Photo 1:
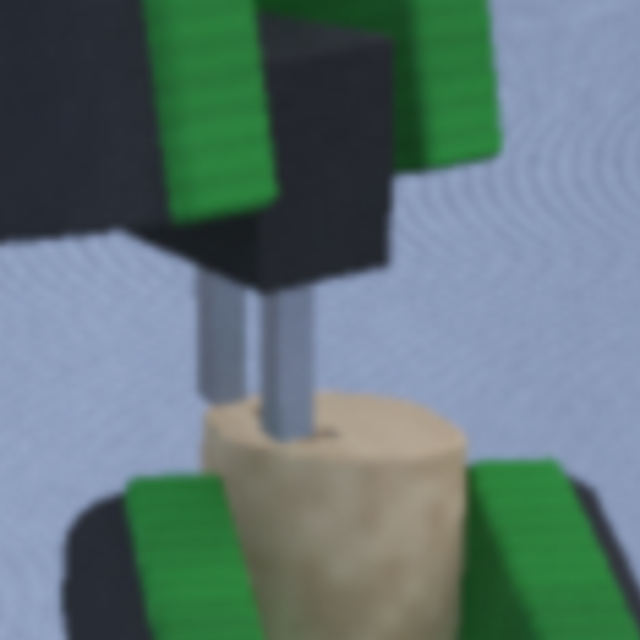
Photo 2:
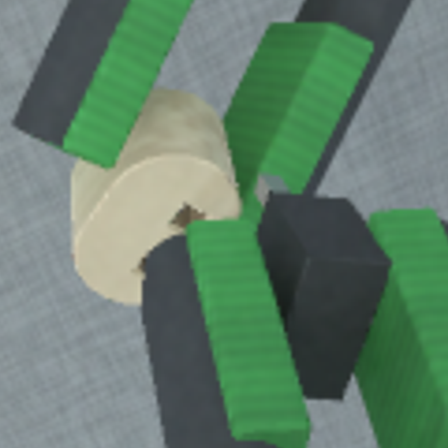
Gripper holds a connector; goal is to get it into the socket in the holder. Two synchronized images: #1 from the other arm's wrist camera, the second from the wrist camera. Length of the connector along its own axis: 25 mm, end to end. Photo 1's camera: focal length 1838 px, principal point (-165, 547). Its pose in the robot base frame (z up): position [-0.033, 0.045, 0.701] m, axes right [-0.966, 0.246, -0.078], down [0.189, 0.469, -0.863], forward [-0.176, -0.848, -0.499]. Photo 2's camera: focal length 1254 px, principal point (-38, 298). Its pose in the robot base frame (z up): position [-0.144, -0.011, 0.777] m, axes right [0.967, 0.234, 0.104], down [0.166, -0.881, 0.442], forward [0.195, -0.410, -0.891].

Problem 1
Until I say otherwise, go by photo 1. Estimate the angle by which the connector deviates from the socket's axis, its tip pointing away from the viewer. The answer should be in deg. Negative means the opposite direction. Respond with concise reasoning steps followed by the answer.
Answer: If it were straight, the connector would be seen about 78° from end-on
It's seen about 69° from end-on
Its tail end leans 78 - 69 = 9° toward the viewer, so its tip points away from the viewer
Final answer: +9
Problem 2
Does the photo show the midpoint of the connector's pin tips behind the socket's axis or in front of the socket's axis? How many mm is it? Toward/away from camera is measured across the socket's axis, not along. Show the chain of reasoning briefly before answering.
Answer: Photo 1: tip at (253, 416), socket at (292, 421)
Photo 2: tip at (257, 214), socket at (171, 244)
Let g be the gap along the axis, d the offset away from photo 1's camera, and s the offset to the right in photo 1
s ≈ -2.6 mm
In photo 1 it looks 0.4 mm out along the axis: 0.98 g + 0.2 d = 0.4
In photo 2 it looks 10.3 mm across the axis (right is positive): -0.8 d - 0.6 s = 10.3
Solving: g = 2.6 mm, d = -10.9 mm
Final answer: in front, 10.9 mm
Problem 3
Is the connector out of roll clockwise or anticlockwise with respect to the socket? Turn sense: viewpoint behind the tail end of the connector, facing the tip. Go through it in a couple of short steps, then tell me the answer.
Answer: Across its tip, its midline runs from (237, 419) to (269, 412)
Matched to the socket, that would run from (235, 417) to (272, 414)
So it's rolled about 18° anticlockwise
Final answer: anticlockwise
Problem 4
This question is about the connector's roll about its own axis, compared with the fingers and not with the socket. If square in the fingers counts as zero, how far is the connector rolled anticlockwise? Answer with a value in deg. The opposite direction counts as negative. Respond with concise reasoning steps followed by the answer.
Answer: Across its tip, its midline runs from (237, 419) to (269, 412)
Square in the fingers, that would run from (240, 420) to (267, 411)
So it's rolled about 12° clockwise
Final answer: -12
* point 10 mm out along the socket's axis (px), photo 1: (295, 281)
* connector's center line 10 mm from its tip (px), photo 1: (251, 269)
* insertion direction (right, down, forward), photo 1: [0.04, 0.96, 0.26]
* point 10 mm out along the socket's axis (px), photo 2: (178, 295)
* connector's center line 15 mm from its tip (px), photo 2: (296, 280)
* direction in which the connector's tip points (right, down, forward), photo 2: [-0.08, -0.53, 0.84]
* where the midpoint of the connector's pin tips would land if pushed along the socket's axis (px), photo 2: (254, 201)
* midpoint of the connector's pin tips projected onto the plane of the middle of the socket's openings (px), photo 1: (253, 455)
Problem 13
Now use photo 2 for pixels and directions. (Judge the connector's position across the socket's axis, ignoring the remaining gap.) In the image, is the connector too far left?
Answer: No
